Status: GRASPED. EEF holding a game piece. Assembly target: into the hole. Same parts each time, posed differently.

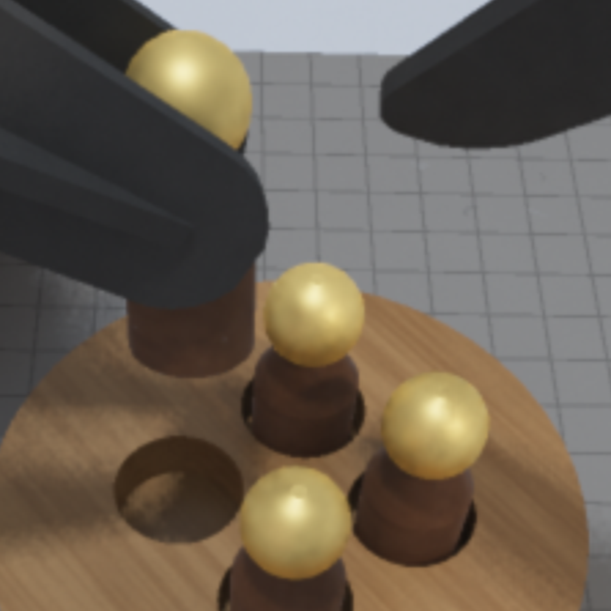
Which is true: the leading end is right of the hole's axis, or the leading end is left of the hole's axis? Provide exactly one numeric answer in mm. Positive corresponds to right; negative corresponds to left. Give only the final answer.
2.1
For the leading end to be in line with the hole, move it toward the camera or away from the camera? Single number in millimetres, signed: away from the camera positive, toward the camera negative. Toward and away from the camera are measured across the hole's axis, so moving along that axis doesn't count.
-0.3
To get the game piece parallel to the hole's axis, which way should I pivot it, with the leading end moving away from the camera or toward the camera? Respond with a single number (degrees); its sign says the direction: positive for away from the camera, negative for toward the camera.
16.6
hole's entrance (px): (178, 488)
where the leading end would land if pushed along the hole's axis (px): (194, 486)

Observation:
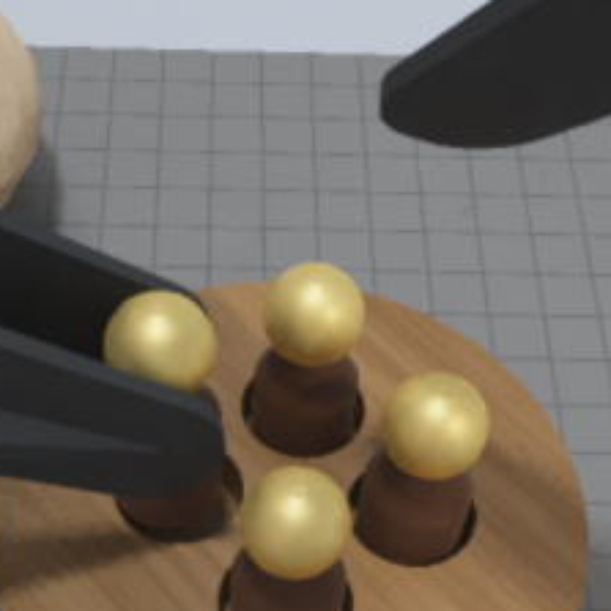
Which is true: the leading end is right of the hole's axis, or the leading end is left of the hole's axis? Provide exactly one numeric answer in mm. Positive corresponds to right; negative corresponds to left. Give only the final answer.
-1.6
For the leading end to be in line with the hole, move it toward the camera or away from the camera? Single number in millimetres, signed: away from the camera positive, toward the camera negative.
-0.5
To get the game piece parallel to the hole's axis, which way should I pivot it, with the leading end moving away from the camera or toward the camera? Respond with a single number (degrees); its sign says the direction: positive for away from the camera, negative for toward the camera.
0.0
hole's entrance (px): (178, 488)
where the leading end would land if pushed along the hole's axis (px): (167, 486)

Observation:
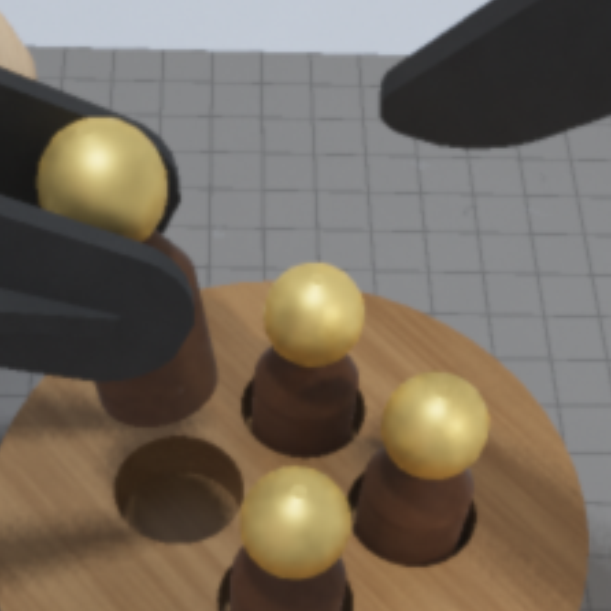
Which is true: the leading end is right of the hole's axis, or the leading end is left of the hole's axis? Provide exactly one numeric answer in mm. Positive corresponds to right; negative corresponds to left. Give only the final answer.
-2.0
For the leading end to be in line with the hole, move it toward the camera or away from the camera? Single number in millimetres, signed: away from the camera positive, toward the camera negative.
0.5
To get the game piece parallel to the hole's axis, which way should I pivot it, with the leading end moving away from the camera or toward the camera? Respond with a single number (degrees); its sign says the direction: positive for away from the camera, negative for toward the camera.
7.6
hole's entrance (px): (178, 488)
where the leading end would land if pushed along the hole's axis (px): (165, 492)

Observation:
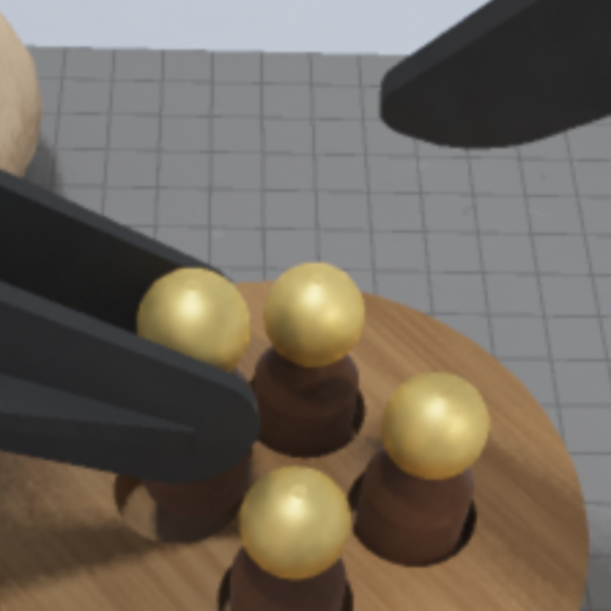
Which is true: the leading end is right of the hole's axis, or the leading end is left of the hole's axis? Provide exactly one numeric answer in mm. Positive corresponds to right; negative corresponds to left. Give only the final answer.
2.5
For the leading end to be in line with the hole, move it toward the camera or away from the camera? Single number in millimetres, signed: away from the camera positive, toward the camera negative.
0.0
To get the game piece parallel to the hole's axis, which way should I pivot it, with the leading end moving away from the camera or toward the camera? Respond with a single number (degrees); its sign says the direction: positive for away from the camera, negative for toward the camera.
2.8
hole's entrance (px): (178, 488)
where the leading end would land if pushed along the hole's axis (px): (196, 488)

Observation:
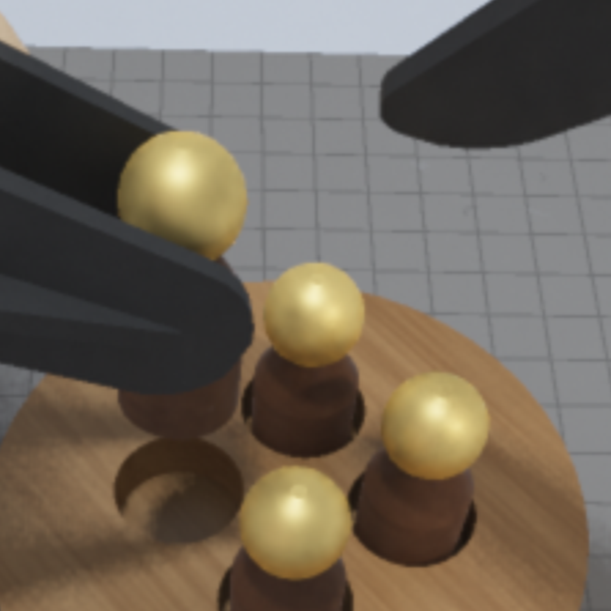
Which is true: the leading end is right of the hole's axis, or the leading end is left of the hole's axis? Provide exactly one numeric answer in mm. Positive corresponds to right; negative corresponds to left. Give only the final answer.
0.3
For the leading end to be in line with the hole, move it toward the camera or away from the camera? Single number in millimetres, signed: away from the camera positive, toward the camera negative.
1.8
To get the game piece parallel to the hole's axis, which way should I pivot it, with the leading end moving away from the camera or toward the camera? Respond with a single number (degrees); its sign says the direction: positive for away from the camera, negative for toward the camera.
6.0
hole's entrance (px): (178, 488)
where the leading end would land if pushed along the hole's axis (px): (181, 499)

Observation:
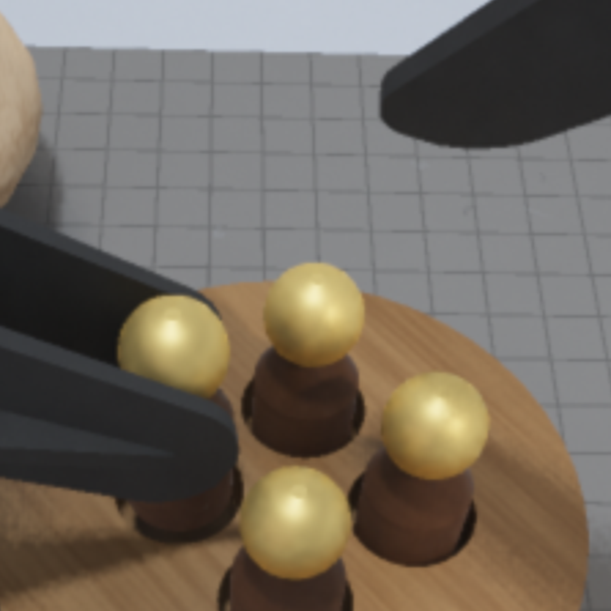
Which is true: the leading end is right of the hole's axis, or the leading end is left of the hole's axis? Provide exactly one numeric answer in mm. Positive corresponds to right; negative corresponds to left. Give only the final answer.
0.0
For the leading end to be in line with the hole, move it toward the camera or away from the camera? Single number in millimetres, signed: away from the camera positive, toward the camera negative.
0.0
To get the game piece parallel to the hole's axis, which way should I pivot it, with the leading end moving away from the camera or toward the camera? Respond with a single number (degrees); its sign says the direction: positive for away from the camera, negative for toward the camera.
0.0
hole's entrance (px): (178, 488)
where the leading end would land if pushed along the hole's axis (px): (178, 488)

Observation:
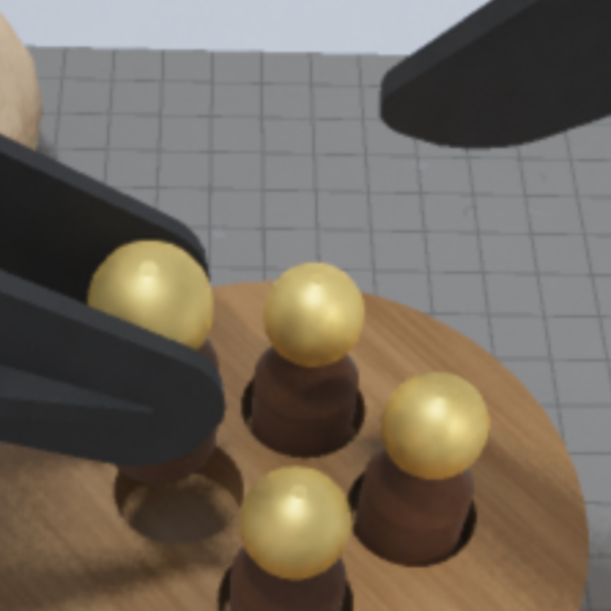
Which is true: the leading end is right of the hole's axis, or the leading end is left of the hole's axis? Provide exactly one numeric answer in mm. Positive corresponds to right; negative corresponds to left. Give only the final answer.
-2.3
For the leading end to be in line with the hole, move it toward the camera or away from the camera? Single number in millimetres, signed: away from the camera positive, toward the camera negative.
1.3
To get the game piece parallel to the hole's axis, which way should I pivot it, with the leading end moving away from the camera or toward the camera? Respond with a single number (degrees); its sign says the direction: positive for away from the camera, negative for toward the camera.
-9.1
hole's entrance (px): (178, 488)
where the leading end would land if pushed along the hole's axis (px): (162, 497)

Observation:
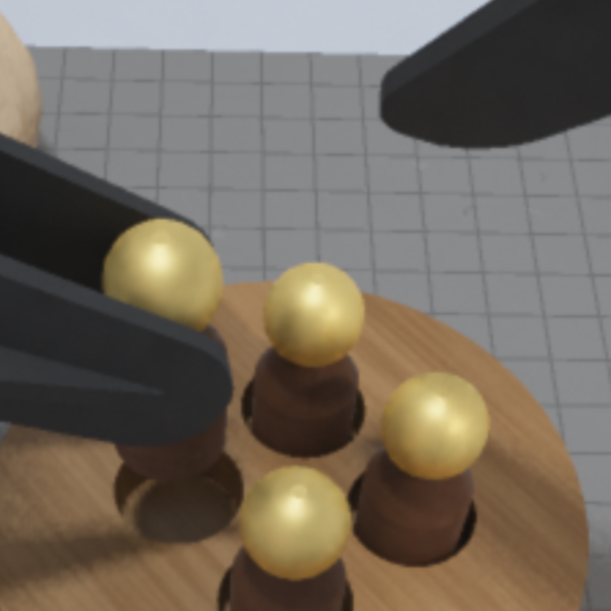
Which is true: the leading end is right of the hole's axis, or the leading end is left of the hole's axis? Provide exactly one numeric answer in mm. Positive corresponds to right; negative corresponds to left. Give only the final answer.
-0.9
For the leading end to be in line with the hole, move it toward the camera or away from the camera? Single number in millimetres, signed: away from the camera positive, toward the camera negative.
-0.6
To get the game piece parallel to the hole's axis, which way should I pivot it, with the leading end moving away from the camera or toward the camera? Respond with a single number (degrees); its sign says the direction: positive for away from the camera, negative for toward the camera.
-0.2
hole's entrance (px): (178, 488)
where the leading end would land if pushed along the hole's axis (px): (172, 485)
